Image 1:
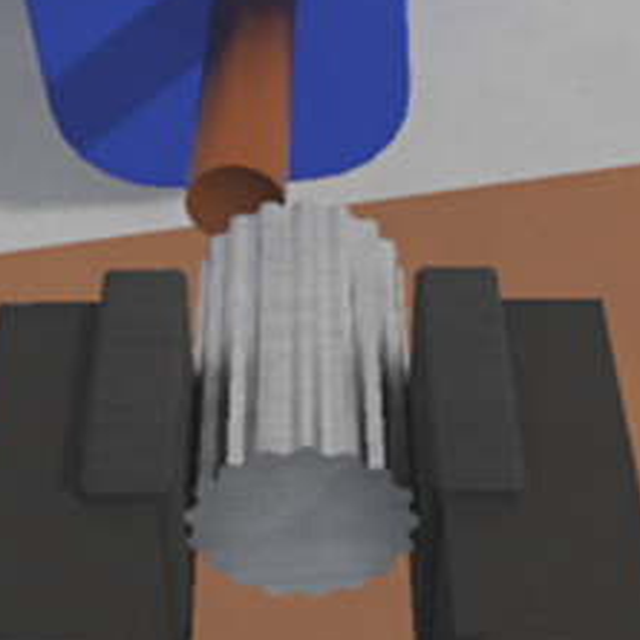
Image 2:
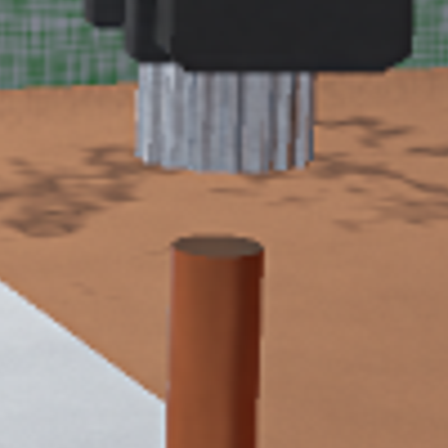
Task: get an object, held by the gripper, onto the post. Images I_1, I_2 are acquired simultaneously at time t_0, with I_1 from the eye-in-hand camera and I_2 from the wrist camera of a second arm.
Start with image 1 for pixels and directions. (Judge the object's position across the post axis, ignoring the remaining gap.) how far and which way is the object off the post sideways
5 mm right
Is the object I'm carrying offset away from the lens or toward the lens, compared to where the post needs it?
It's offset away from the lens.
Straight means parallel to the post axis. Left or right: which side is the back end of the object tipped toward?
Right
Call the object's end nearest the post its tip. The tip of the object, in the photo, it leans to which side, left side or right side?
left
